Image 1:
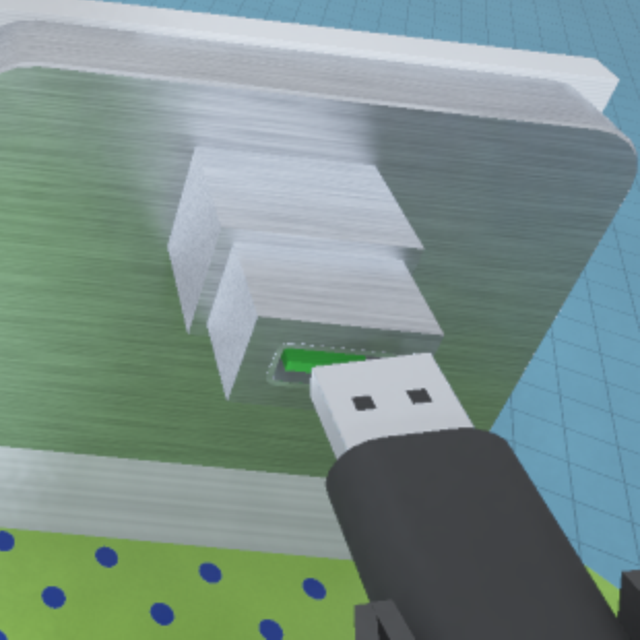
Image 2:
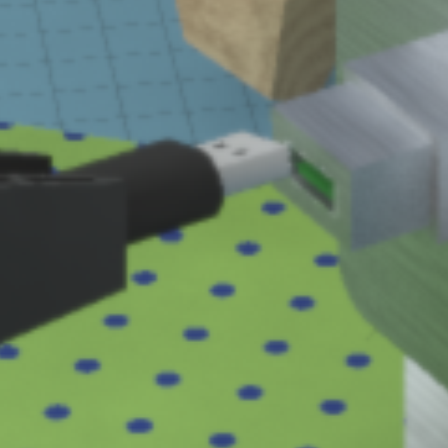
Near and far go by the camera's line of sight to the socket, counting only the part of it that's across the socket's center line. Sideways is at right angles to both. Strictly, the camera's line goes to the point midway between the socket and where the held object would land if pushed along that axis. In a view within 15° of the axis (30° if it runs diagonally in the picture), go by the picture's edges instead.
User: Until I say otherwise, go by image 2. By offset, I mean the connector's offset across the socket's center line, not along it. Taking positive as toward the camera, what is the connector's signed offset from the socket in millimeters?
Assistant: +3.5 mm
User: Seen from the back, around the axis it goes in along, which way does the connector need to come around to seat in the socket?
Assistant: Clockwise
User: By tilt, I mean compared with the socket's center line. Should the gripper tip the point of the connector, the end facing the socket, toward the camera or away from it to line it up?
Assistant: Toward the camera
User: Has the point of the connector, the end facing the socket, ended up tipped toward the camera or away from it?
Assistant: Away from it
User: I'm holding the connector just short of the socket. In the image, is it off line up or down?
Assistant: up
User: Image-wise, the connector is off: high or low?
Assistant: High
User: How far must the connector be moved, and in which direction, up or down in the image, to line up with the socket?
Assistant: 5.2 mm down
